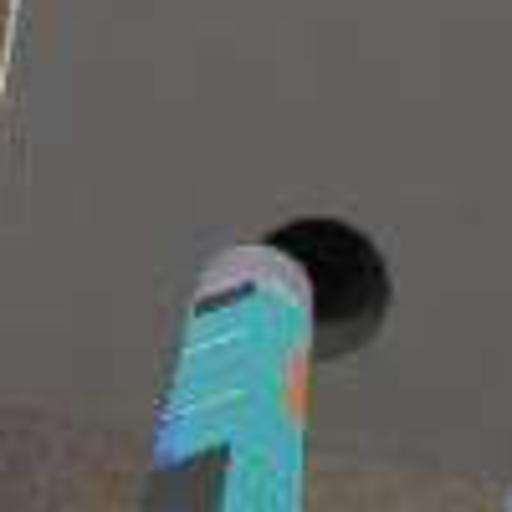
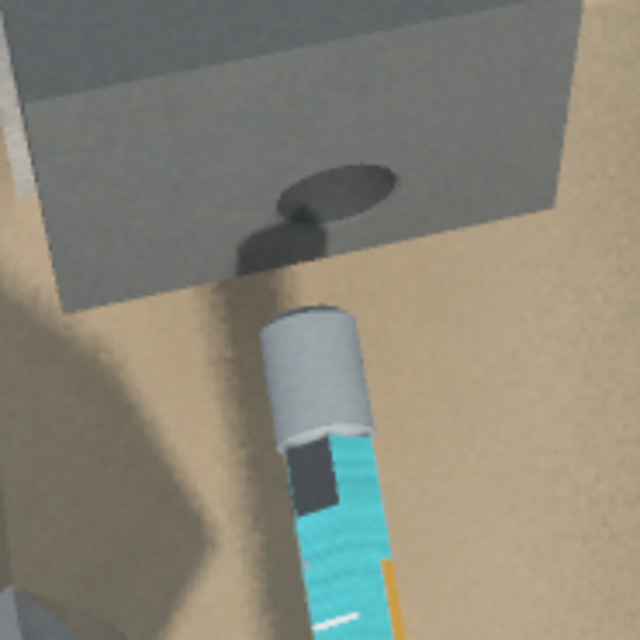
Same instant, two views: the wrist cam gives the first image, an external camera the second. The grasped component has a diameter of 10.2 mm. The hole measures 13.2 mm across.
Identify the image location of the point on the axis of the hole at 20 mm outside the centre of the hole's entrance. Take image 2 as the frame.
(380, 362)
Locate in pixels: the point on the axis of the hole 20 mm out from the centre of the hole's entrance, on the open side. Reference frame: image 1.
(335, 324)
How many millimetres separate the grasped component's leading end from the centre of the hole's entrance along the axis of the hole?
13.4 mm
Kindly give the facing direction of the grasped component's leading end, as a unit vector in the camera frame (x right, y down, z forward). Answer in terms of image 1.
[0.07, -0.03, 1.00]
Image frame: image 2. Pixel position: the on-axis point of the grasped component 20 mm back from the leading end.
(336, 501)
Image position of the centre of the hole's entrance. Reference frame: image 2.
(337, 197)
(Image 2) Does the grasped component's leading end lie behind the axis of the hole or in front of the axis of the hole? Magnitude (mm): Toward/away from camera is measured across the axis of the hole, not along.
0.7 mm in front
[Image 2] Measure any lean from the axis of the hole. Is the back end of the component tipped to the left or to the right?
left
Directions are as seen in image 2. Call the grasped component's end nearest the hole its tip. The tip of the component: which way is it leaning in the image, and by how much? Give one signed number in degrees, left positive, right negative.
-5°
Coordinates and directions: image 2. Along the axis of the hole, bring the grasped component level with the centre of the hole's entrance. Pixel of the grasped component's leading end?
(278, 209)
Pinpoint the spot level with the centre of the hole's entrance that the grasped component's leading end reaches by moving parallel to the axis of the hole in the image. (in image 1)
(246, 281)
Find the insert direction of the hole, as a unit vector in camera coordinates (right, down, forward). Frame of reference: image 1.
[-0.01, 0.04, 1.00]
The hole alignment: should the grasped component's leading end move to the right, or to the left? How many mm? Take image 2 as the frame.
6.4 mm right
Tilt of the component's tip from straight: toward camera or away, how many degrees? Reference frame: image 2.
Toward, 4°
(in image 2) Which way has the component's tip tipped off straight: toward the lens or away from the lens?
Toward the lens, by 4°.
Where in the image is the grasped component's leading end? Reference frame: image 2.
(306, 319)
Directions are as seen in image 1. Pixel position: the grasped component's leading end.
(253, 301)
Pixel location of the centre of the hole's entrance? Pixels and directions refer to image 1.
(316, 291)
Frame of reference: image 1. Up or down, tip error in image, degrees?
Up 4°
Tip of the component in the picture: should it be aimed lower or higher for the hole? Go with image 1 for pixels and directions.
lower
